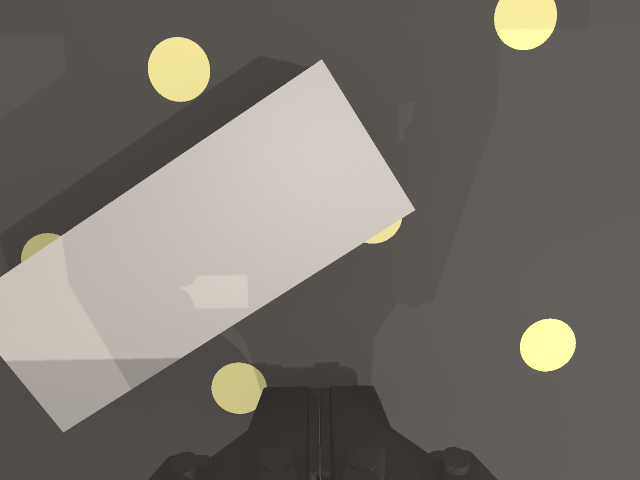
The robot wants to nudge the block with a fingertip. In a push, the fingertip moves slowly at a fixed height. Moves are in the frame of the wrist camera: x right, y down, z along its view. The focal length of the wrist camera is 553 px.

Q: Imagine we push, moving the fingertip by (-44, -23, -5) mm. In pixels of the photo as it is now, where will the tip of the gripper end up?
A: (97, 309)

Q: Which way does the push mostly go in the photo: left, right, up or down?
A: left

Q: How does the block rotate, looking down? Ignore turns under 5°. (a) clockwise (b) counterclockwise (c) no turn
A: a

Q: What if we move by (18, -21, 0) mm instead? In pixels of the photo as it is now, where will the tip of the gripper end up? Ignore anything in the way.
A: (404, 316)
